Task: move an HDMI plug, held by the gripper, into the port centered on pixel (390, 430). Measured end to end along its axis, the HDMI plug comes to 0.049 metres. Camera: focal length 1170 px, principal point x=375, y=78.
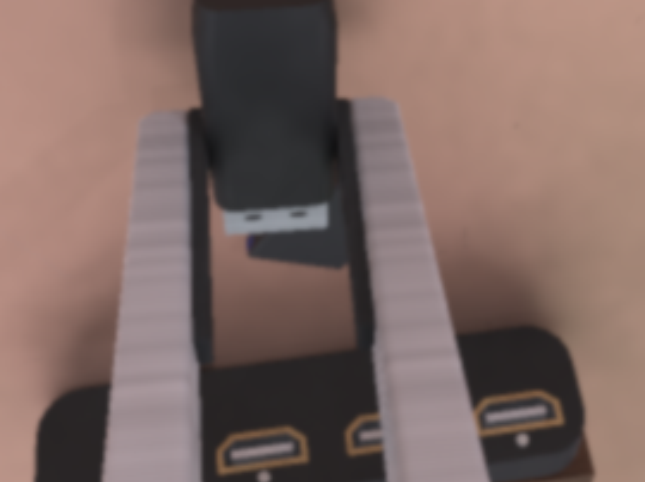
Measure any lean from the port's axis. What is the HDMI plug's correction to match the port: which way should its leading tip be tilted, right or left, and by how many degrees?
Right, 4 degrees
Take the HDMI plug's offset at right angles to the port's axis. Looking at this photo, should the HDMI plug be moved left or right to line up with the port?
It should be moved right.
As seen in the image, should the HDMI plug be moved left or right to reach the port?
Right
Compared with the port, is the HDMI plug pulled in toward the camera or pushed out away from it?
Pushed out
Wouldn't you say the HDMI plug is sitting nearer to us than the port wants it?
No
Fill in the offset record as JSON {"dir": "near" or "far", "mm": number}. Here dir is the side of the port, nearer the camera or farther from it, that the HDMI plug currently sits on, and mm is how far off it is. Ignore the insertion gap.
{"dir": "far", "mm": 6.8}
